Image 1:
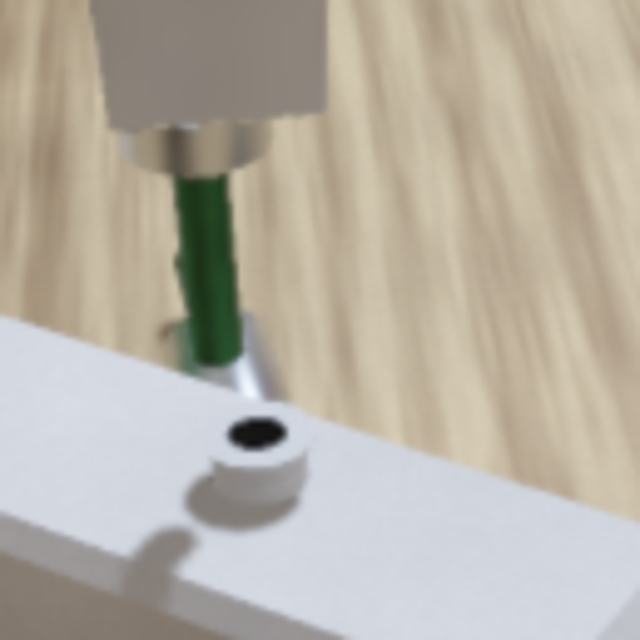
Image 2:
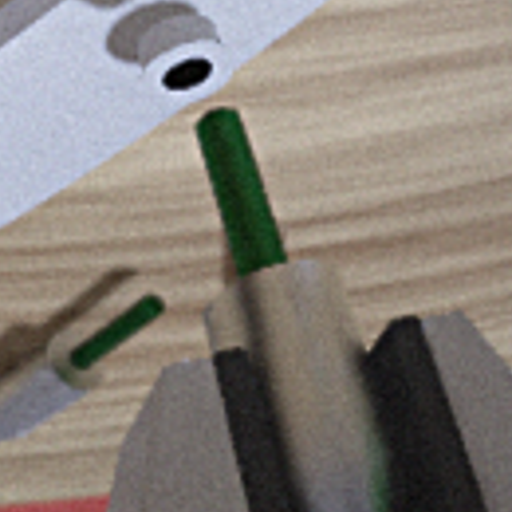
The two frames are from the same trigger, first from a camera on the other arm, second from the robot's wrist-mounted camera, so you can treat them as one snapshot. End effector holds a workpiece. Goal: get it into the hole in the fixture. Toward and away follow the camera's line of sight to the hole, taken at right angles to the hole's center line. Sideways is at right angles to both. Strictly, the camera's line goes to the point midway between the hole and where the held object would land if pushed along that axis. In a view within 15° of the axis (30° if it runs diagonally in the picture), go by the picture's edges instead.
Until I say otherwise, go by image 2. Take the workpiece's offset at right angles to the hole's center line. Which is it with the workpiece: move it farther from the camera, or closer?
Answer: Move it farther from the camera, 2.2 mm.

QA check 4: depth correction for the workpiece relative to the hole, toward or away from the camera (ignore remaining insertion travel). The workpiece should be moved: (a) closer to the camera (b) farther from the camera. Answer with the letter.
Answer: b

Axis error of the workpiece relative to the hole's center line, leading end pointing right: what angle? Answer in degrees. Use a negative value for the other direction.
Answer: 1

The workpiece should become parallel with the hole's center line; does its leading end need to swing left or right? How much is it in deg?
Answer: Left, 1 degree

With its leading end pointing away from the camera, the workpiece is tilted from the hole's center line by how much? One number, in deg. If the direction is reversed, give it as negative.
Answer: 0

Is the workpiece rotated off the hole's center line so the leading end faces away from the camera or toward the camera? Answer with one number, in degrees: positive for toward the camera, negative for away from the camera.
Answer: 0

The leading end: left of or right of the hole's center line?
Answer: Right

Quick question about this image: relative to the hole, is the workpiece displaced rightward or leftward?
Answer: It's displaced rightward.
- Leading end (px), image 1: [217, 358]
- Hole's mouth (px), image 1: [257, 434]
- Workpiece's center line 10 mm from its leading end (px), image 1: [206, 240]
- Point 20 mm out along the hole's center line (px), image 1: [237, 197]
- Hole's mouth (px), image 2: [187, 74]
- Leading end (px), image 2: [215, 117]
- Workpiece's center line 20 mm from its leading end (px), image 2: [278, 320]
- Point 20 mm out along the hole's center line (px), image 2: [248, 262]
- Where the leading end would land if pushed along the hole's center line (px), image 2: [194, 56]
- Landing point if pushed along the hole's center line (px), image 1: [224, 436]

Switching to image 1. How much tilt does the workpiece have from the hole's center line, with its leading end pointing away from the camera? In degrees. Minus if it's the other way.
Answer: 1
